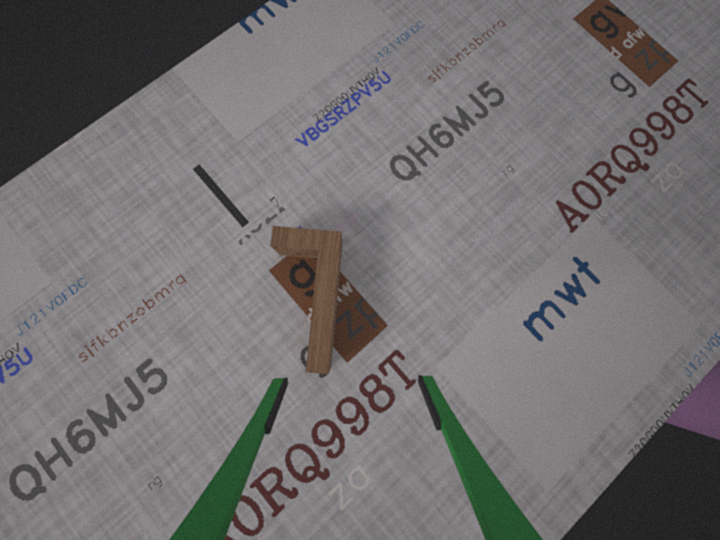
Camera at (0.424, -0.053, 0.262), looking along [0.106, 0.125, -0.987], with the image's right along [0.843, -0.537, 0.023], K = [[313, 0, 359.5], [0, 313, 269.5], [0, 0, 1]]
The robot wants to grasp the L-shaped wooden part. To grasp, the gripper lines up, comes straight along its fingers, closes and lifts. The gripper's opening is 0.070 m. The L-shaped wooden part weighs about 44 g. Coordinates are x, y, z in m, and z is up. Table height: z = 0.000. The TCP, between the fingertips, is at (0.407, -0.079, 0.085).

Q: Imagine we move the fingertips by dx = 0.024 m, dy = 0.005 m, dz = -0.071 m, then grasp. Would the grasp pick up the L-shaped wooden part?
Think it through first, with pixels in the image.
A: Open fingertips: (330, 339) and (420, 338)
Their height above the table: 0.014 m
Way in: a finger hits the L-shaped wooden part at (327, 354).
Answer: No.
